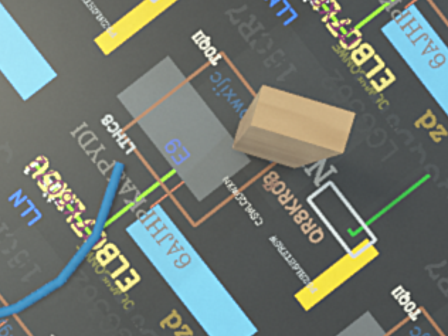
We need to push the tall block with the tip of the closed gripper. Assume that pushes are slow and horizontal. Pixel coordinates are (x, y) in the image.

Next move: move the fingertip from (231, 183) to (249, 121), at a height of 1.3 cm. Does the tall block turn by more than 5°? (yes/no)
yes

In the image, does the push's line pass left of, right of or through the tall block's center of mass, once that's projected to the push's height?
Left of it
